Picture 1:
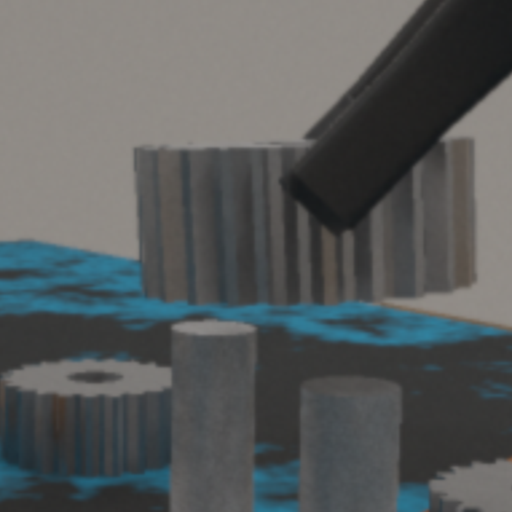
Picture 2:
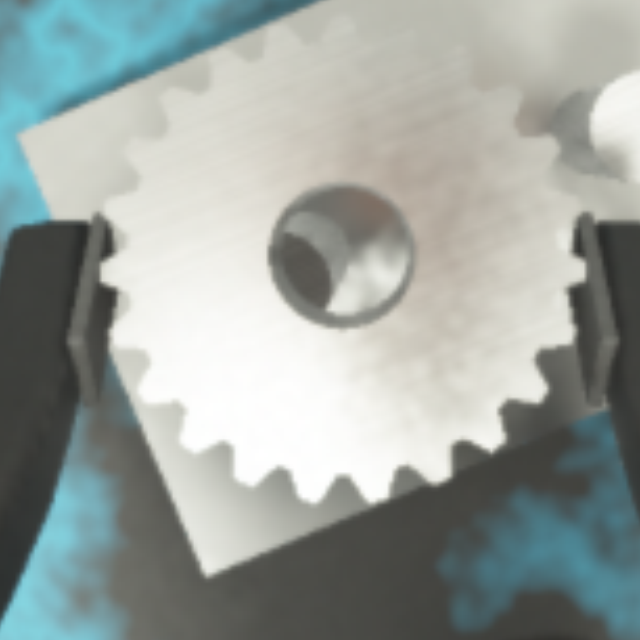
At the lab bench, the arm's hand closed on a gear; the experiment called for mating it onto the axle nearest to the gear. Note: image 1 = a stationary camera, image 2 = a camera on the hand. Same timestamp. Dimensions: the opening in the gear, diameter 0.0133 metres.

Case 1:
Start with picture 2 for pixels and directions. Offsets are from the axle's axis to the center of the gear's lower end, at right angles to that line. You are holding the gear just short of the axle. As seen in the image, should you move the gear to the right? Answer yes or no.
No
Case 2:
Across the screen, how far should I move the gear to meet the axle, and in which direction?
8.5 mm to the left
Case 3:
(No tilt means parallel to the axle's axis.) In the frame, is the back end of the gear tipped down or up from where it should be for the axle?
up
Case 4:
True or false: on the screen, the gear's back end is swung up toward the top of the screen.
True
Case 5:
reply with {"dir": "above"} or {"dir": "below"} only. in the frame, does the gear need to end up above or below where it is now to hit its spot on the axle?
{"dir": "below"}
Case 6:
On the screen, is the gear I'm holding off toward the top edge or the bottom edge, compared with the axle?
top
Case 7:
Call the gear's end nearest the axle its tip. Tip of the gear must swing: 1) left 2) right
2
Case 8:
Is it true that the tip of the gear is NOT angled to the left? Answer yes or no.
no
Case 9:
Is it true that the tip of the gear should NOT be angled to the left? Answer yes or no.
yes
